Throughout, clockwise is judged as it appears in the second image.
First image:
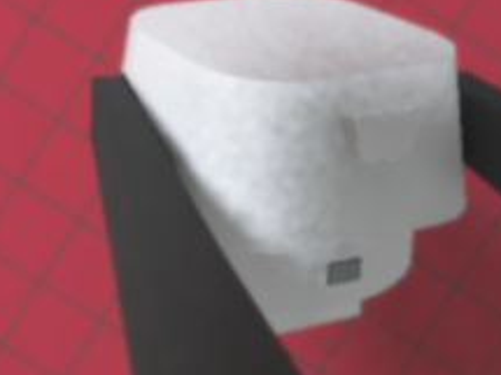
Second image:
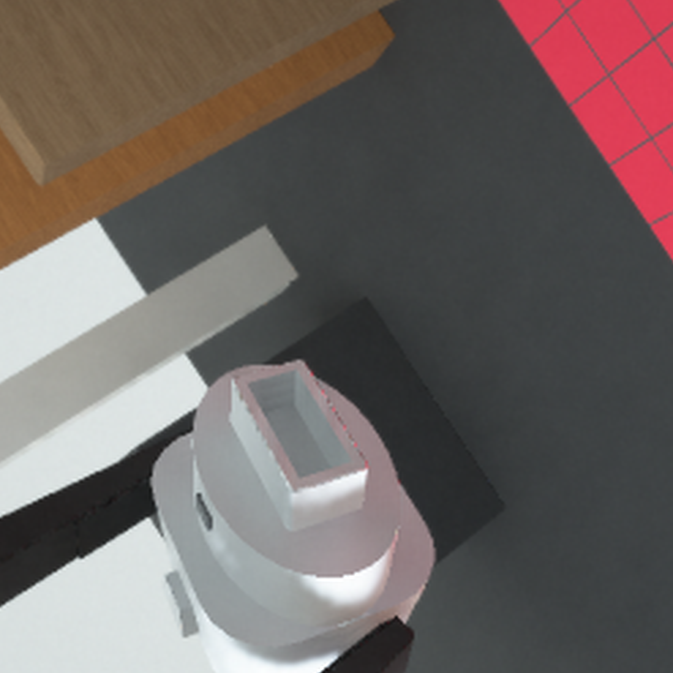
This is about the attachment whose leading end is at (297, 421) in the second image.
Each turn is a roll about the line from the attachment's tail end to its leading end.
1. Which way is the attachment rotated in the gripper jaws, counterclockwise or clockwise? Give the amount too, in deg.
Clockwise, 17°

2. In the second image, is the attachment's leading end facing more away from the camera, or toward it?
Toward

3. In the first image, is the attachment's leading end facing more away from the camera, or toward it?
Away

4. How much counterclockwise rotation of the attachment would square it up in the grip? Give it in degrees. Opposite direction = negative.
17
